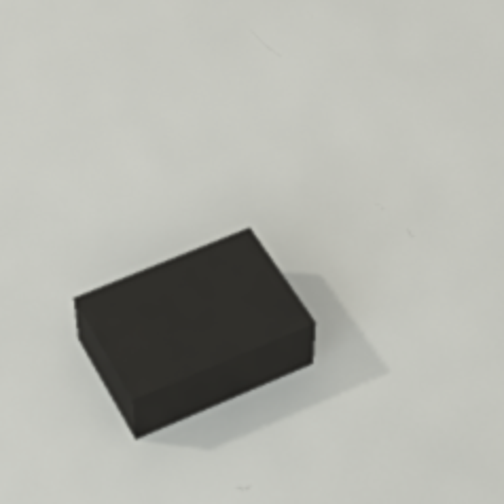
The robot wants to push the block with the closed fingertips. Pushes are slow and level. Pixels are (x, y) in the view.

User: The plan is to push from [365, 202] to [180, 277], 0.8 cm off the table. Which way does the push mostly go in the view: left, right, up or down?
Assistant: left

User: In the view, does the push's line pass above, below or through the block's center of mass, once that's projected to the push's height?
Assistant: Above it

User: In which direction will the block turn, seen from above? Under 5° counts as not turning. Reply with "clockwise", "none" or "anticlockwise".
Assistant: anticlockwise
